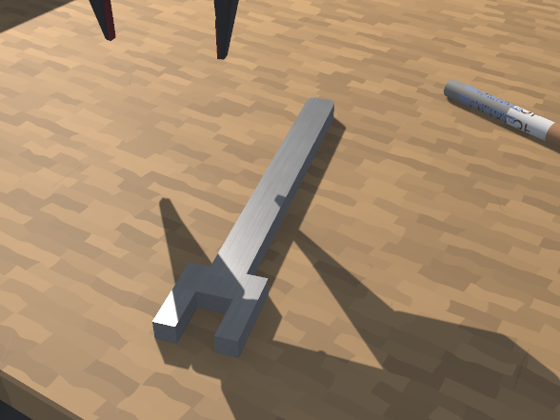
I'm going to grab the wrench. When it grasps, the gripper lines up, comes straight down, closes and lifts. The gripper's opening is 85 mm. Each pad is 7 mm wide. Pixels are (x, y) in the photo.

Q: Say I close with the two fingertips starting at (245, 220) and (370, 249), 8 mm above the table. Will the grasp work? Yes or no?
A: No
